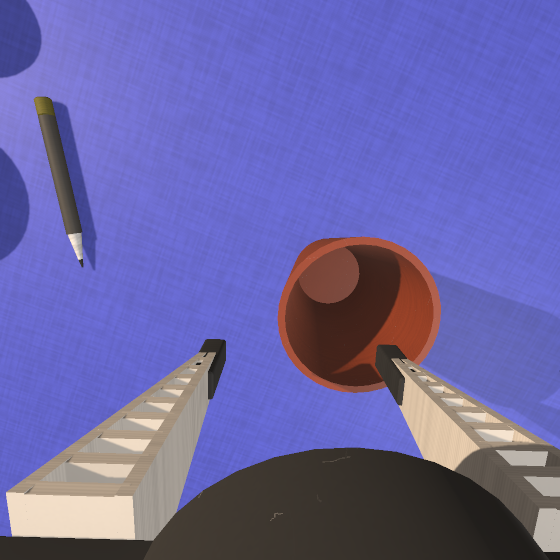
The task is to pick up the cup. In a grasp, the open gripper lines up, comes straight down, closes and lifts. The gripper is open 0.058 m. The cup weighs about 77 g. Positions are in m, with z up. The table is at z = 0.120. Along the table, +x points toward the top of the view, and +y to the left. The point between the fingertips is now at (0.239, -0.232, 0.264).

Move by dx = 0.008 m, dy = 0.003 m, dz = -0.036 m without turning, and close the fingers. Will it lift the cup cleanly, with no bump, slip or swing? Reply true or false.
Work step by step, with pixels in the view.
Open fingertips: (230, 304) and (350, 308)
Their height above the table: 0.108 m
Way in: clear.
The fingers overlap it by 0.004 m from their tips.
Width at the pads: 0.004 m
Once gripped, the pads press on it about 10° from head-on.
Weight: about 77 g
Center of mass: (339, 289), 0.036 m horizontally from the middle of where it's gripped
The pads can hold that.
Answer: true

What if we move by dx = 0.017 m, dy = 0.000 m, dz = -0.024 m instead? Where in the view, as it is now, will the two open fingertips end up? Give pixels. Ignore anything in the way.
(232, 292) and (363, 296)

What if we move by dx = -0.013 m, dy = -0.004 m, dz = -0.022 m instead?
(242, 358) and (369, 362)

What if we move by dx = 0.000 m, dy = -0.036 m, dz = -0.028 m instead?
(312, 326) and (437, 330)

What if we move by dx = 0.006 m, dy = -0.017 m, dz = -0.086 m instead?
(274, 286) and (368, 289)
